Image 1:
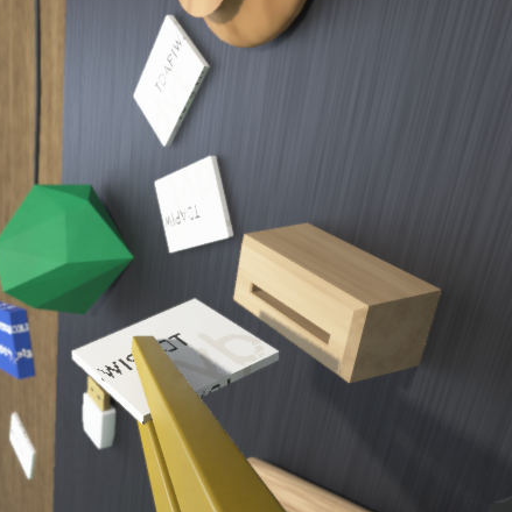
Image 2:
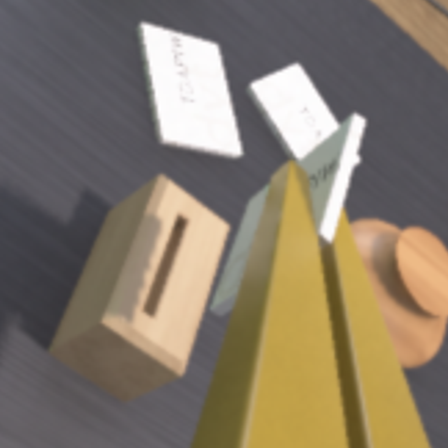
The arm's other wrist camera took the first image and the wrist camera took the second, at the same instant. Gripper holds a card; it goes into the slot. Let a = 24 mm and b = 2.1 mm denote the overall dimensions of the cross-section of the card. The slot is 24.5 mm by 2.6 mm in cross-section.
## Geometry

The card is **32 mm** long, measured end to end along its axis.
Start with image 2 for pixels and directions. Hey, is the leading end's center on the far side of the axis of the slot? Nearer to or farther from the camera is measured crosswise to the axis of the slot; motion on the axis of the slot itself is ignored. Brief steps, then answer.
Image 2: leading end at (235,256), slot at (167,263)
Image 1: leading end at (234,326), slot at (286,312)
Let g be the gap along the axis, d the offset away from image 2's camera, and s the offset downward in image 2
s ≈ 5.3 mm
In image 2 it looks 10.4 mm out along the axis: 0.7 g + 0.71 d - 0.01 s = 10.4
In image 1 it looks 0.7 mm across the axis (down is positive): -0.92 d - 0.39 s = 0.7
Solving: g = 18.0 mm, d = -3.0 mm
Final answer: no

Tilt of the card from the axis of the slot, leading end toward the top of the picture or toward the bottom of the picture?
down

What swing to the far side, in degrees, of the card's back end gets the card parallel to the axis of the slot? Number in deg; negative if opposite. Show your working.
Leading end at (235,256)
30 mm back along its center line: (336,179)
If it were straight, that would be at (361,180)
The difference has a component of 18.6 px to the near side
At about 3.75 px/mm, that's 18.6 / 3.75 = 5.0 mm
Its back end leans asin(5.0 / 30) = 10° that way, so its leading end points to the far side
Final answer: 10
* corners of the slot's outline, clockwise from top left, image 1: (251,283), (328,334), (326,345), (250,292)
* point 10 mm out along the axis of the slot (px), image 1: (248,320)
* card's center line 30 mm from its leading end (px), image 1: (113,381)
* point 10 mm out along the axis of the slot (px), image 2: (200,242)
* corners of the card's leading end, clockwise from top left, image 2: (249,200), (259,206), (219,316), (209,310)
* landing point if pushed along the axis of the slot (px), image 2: (172,293)
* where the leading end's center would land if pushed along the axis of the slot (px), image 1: (306,311)
